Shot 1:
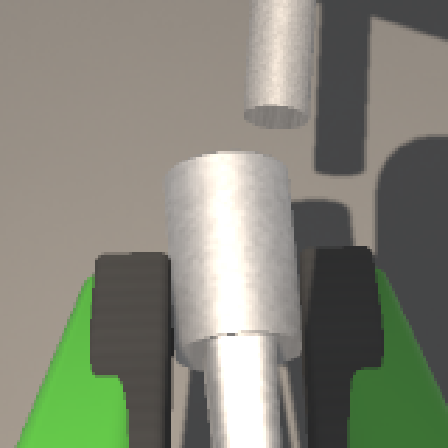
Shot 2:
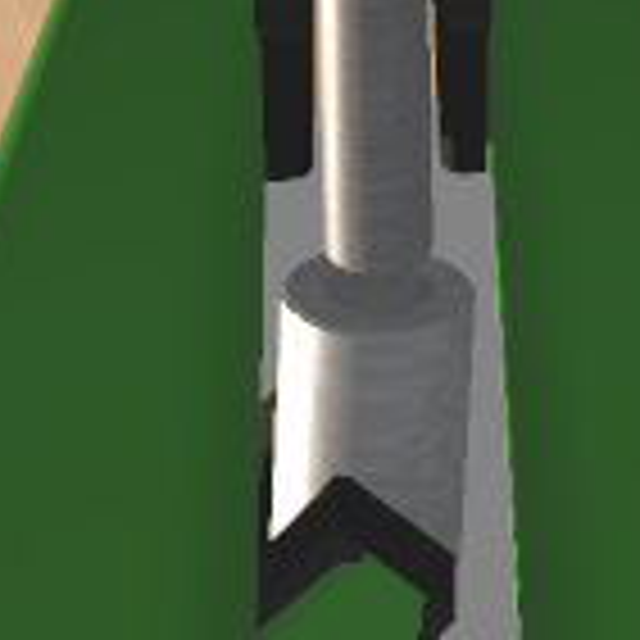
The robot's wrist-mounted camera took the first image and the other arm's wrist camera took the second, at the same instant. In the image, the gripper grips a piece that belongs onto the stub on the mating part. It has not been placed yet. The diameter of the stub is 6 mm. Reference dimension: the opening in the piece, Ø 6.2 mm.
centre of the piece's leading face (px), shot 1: [226, 174]
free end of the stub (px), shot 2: [378, 243]

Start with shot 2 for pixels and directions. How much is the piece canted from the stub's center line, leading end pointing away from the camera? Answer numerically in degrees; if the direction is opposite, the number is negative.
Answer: 8

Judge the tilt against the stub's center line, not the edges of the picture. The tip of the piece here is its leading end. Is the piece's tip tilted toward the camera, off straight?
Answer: No.
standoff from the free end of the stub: 5.8 mm
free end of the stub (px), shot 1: [275, 117]
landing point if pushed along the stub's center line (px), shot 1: [230, 113]
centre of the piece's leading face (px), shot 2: [378, 287]
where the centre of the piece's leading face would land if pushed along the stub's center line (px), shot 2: [376, 201]
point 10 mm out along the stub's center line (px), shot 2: [382, 393]

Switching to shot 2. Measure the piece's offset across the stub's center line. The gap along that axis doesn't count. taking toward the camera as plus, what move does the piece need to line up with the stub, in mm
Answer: +4.1 mm

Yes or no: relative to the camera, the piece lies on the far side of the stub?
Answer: Yes
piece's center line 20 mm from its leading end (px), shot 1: [242, 389]

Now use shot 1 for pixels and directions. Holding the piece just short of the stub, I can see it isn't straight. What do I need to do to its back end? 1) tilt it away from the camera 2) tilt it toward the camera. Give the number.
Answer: 1
